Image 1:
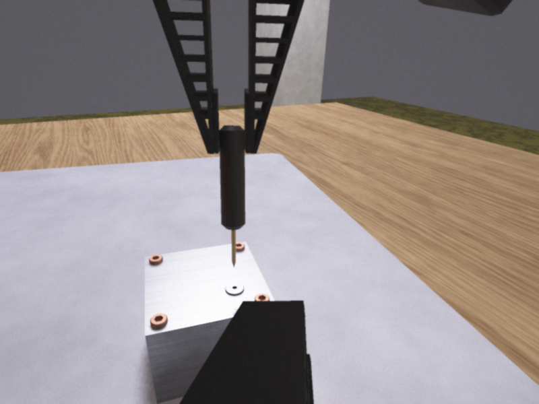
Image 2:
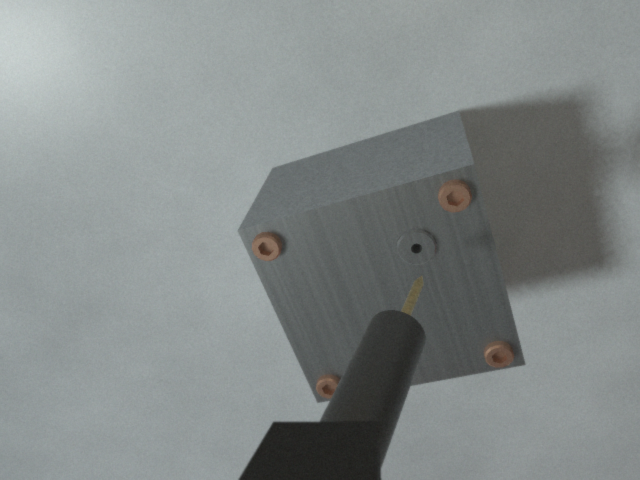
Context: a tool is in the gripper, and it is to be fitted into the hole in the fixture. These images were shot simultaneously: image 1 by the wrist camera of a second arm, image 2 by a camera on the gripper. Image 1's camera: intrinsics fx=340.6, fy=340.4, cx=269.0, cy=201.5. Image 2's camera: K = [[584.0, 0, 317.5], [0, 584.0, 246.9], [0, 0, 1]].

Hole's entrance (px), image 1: (234, 287)
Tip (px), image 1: (234, 267)
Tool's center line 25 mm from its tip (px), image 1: (233, 213)
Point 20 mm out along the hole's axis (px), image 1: (233, 251)
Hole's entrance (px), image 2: (416, 248)
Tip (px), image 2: (421, 276)
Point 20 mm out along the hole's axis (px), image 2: (418, 297)
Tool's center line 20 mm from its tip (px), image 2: (397, 333)
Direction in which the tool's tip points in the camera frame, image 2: [0.36, -0.47, 0.80]
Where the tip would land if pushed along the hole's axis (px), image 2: (420, 248)
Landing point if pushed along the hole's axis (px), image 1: (234, 288)
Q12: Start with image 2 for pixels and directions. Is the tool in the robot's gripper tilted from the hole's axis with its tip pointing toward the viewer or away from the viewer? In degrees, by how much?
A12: 0 deg
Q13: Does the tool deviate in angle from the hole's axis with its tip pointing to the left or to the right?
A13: Right
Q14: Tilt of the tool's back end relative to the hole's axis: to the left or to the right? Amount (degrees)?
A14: 14 deg left
